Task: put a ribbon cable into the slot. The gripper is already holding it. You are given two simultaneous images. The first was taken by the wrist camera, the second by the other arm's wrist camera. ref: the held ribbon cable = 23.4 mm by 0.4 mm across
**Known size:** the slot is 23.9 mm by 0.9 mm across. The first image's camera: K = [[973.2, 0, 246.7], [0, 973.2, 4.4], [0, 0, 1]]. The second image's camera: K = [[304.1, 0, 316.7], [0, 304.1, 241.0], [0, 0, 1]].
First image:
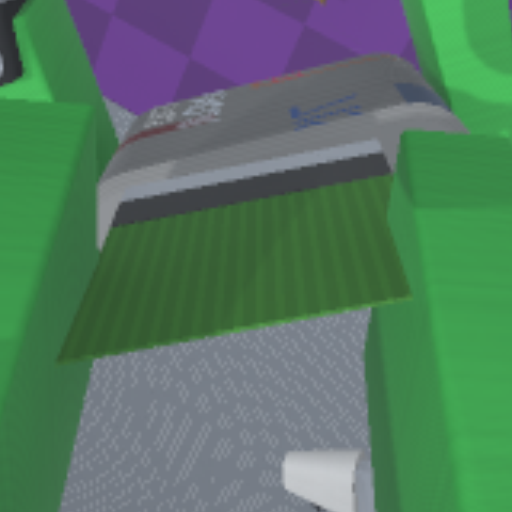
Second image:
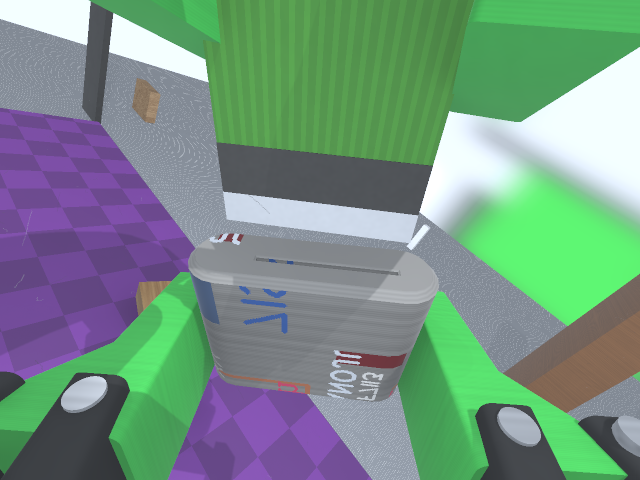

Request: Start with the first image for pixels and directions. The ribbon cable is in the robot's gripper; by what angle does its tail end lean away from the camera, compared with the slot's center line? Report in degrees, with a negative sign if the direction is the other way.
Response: 1
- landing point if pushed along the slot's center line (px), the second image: (312, 292)
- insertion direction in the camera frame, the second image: [-0.06, 0.79, 0.61]
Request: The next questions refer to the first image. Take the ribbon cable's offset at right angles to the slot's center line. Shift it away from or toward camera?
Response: Away
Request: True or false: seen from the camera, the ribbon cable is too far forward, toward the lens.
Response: True
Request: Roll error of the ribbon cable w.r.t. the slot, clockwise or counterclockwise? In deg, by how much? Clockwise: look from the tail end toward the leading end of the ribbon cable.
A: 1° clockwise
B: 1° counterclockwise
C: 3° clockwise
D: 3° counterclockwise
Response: C
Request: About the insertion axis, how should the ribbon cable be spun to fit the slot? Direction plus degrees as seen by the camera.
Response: CCW 3°
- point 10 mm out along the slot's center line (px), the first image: (251, 230)
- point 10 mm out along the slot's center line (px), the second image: (331, 214)
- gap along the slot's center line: 11.5 mm
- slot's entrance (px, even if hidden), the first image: (252, 197)
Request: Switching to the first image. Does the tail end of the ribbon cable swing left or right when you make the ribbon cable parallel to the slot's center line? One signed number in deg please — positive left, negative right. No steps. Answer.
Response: 0
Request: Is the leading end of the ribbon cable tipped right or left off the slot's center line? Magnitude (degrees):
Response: 0°
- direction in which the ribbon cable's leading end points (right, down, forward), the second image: [-0.06, 0.81, 0.59]
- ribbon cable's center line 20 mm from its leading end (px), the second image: (329, 42)
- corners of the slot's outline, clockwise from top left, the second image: (257, 256), (397, 270), (397, 274), (256, 259)
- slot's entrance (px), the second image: (326, 265)
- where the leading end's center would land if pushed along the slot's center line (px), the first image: (253, 134)
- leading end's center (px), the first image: (251, 165)
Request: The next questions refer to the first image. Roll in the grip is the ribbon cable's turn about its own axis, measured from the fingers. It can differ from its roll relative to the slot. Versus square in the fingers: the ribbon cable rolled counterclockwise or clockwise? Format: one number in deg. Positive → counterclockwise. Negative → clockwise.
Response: 16
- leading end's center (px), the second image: (316, 230)
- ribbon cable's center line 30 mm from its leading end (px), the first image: (247, 314)
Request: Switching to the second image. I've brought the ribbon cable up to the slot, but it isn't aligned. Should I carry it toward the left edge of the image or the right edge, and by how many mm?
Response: The right edge, 1.9 mm
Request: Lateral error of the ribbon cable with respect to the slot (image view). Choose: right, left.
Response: Left
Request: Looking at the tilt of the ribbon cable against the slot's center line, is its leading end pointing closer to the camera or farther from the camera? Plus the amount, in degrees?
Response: closer, 1°
